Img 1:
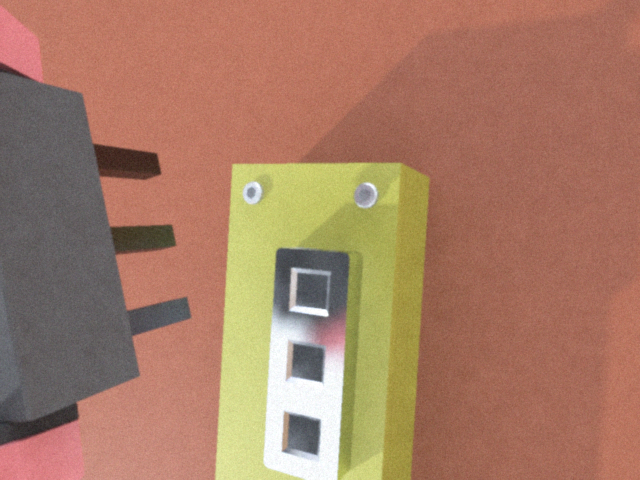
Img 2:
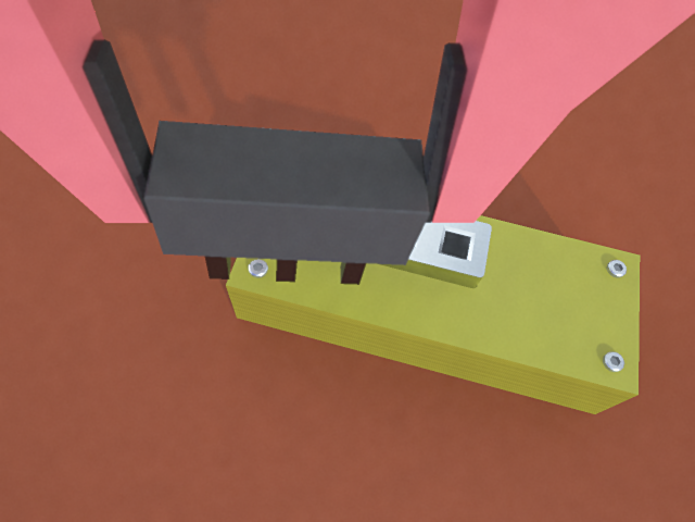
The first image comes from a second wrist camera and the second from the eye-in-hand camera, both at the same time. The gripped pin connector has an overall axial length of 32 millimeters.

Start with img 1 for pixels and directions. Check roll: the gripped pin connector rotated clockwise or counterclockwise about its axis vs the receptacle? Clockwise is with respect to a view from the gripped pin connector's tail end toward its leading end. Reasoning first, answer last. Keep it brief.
Across its leading end, its midline runs from [149, 156] to [183, 319]
Matched to the receptacle, that would run from [166, 152] to [165, 320]
So it's rolled about 16° counterclockwise
Answer: Counterclockwise
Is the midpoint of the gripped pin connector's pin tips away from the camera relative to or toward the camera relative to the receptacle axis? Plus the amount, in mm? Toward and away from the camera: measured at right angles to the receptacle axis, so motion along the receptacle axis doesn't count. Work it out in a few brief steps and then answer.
Img 1: leading end at [166, 237], receptacle at [305, 363]
Img 2: leading end at [285, 273], receptacle at [403, 229]
Let g be the gap along the axis, d the offset away from img 1's camera, and s the offset downward in img 1
s ≈ -24.2 mm
In img 1 it looks 12.9 mm out along the axis: 0.51 g + 0.83 d + 0.24 s = 12.9
In img 2 it looks -13.8 mm out along the axis: 0.53 g - 0.82 d + 0.24 s = -13.8
Solving: g = 10.1 mm, d = 16.3 mm
Answer: Away, 16.3 mm
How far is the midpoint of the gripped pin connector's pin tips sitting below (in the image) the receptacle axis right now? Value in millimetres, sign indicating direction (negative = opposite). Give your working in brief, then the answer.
Leading end at [166, 237], receptacle at [305, 363]
Gap along the axis ≈ 10.2 mm
Pushed straight in, it lands at [206, 238]
Its miss has a component of 139.7 px up in the image
Scale that way ≈ 5.77 px/mm
Offset = 139.7 / 5.77 = 24.2 mm
Answer: -24.2
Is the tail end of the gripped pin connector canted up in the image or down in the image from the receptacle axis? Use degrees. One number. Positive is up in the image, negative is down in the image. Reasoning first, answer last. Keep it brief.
Leading end at [166, 237]
20 mm back along its center line: [57, 245]
If it were straight, that would be at [53, 235]
The difference has a component of 10.8 px down in the image
At about 7.73 px/mm, that's 10.8 / 7.73 = 1.4 mm
Its tail end leans asin(1.4 / 20) = 4° that way, so its leading end points up in the image
Answer: -4
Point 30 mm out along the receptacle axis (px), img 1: [178, 421]
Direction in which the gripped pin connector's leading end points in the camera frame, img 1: [0.40, -0.06, 0.92]
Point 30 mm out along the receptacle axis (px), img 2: [429, 139]
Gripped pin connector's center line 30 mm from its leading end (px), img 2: [292, 175]
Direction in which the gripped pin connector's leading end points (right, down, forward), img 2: [-0.13, 0.47, 0.87]
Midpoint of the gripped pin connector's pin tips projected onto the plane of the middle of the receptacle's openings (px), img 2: [288, 295]
